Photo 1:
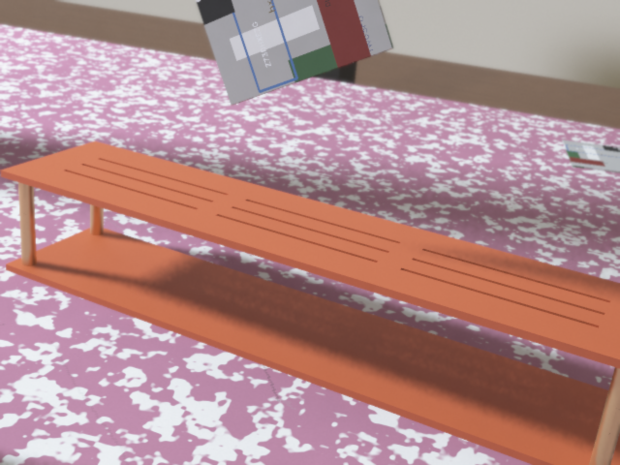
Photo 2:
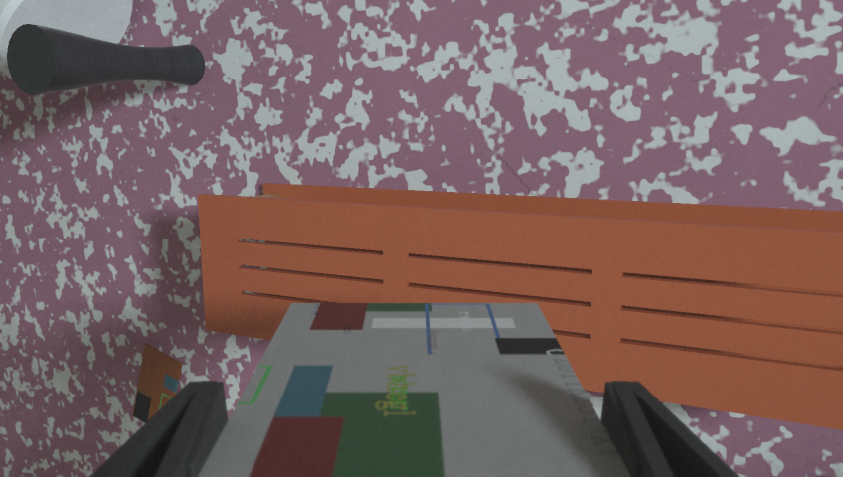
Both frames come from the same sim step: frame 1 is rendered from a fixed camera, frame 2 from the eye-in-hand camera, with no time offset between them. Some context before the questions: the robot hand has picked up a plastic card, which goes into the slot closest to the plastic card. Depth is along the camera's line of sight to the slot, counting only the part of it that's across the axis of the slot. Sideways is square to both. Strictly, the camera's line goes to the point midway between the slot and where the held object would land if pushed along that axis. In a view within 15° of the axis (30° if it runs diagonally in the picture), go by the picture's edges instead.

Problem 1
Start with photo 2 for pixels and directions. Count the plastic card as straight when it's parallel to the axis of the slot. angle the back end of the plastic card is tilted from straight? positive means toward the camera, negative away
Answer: +23°
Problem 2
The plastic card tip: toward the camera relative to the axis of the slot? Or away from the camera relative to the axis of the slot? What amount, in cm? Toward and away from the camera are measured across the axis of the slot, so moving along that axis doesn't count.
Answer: 0.0 cm
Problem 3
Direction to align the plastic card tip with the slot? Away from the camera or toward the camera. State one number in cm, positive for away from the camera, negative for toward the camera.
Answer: 0.0
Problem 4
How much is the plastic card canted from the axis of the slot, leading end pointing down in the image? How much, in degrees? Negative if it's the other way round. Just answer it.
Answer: -14
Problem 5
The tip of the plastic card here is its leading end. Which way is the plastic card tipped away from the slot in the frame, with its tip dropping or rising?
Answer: rising
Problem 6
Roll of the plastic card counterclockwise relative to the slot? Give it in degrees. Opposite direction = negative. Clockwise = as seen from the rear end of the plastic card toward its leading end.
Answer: -1
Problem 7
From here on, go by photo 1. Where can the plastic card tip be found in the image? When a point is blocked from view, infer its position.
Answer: (307,78)
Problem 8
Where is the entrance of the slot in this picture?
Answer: (293,237)
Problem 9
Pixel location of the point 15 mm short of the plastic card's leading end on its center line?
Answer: (290,25)
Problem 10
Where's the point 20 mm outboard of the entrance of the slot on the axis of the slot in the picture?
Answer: (299,173)
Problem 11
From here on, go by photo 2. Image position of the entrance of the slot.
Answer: (493,263)
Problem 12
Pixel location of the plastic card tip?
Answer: (414,304)
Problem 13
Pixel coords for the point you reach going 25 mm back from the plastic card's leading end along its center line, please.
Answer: (414,341)
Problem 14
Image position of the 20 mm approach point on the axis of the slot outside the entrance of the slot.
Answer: (463,278)
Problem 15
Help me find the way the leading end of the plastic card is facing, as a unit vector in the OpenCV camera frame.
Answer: [0.00, -0.19, 0.98]
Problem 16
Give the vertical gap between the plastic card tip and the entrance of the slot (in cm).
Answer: 4.7
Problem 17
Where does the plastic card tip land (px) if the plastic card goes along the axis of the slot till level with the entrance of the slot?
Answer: (493,263)
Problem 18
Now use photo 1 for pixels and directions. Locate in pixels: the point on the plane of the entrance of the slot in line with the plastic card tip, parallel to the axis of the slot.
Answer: (293,237)
